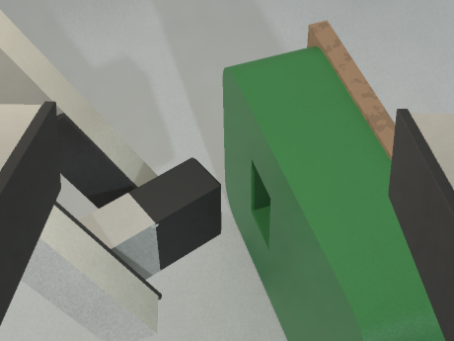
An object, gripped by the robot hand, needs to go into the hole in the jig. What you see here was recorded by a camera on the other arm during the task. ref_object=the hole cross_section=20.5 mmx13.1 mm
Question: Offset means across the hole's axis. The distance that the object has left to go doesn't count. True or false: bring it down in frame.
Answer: True

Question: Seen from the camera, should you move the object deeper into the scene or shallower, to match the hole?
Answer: Deeper

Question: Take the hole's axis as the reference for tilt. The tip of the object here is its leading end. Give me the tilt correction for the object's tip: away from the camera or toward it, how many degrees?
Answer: Toward the camera, 12°

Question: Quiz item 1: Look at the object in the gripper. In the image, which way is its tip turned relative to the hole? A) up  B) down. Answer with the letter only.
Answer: A

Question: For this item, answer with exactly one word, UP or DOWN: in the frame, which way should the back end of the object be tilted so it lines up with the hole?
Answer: UP

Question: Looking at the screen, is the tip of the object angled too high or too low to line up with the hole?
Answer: Too high
